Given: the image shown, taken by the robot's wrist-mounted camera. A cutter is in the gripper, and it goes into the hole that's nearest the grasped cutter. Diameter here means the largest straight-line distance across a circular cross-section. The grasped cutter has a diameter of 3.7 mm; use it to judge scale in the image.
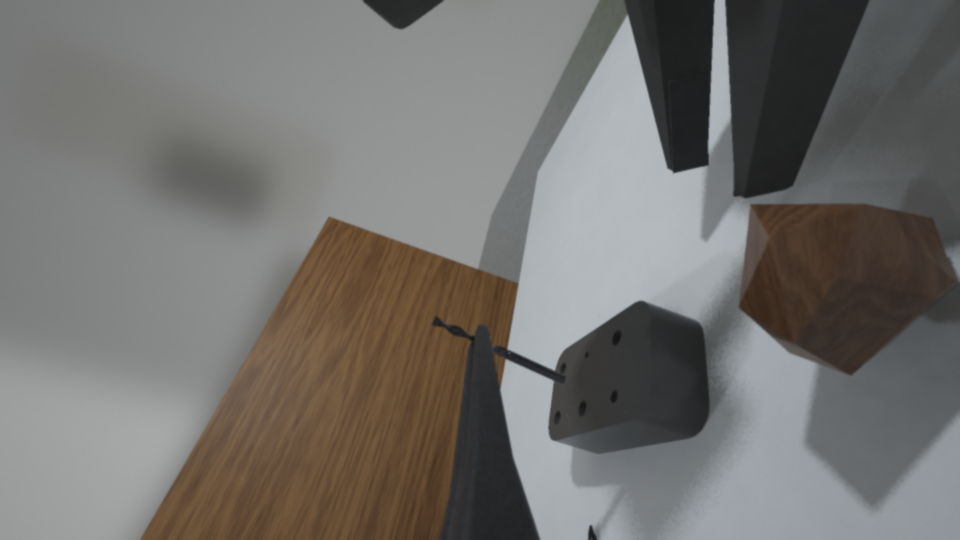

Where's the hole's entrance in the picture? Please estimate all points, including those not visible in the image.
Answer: (614, 396)
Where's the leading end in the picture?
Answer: (563, 379)
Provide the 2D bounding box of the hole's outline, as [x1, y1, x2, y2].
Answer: [610, 390, 617, 402]
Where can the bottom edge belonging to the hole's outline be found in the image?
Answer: (612, 402)
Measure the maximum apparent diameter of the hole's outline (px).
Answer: 13
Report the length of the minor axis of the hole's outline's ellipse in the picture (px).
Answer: 7
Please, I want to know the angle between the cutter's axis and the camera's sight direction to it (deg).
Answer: 64
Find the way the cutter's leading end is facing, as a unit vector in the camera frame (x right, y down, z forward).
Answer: [0.89, 0.43, 0.16]
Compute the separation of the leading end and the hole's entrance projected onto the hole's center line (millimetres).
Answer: 22
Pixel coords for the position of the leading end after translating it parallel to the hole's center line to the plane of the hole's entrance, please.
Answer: (615, 396)
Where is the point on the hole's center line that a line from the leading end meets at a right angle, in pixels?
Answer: (562, 379)
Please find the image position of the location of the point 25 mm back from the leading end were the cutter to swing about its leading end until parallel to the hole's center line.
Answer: (501, 359)
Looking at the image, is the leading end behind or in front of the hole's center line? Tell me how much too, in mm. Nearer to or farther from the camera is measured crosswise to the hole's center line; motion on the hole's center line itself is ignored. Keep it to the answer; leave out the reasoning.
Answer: 1 mm in front
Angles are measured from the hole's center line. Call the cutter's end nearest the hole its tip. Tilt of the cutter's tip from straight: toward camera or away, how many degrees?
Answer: Away, 3°
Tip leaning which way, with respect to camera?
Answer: Away from the camera.
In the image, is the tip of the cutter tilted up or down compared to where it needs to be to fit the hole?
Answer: down
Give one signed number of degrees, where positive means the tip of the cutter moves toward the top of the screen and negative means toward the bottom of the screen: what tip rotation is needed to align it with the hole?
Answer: 6
